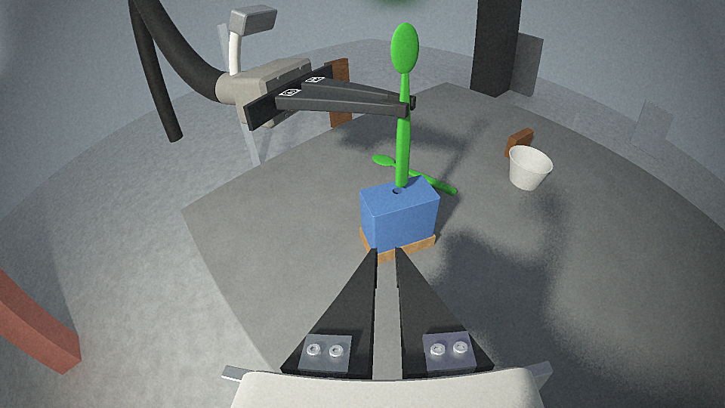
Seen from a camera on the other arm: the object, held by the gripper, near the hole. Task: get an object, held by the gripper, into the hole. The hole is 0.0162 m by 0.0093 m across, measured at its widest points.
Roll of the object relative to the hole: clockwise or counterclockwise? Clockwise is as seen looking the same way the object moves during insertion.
counterclockwise
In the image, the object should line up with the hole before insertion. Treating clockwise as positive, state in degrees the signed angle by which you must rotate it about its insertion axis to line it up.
+13°
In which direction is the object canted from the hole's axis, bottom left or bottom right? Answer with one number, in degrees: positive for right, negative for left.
0
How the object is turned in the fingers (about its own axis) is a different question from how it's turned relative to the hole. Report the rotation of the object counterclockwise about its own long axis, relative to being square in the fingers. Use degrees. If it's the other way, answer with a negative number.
-31
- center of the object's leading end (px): (401, 185)
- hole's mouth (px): (399, 190)
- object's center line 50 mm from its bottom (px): (403, 142)
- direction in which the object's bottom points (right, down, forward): [0.05, 0.74, 0.67]
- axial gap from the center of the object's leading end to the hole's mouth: 8.1 mm
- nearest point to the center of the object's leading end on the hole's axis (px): (400, 184)
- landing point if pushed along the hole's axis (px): (401, 192)
